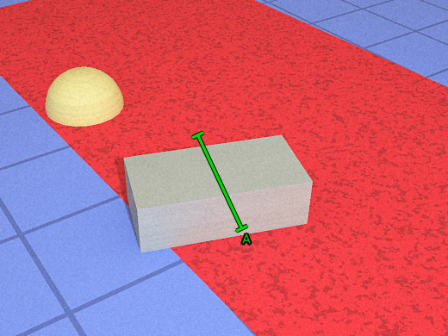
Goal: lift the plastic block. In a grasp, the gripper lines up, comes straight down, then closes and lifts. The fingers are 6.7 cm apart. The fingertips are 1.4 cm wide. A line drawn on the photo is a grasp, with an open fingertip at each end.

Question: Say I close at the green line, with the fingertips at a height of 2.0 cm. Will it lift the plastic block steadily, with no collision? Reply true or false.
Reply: true
